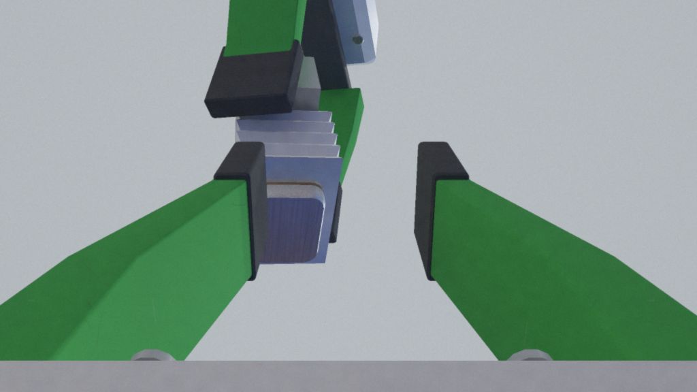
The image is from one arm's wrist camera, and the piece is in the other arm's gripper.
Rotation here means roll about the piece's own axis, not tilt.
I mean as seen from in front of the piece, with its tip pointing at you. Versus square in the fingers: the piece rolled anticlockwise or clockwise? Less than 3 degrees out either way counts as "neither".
Clockwise
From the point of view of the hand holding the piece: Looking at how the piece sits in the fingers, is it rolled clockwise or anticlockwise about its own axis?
Anticlockwise
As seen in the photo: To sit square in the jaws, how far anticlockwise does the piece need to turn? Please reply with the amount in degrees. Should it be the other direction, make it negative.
20
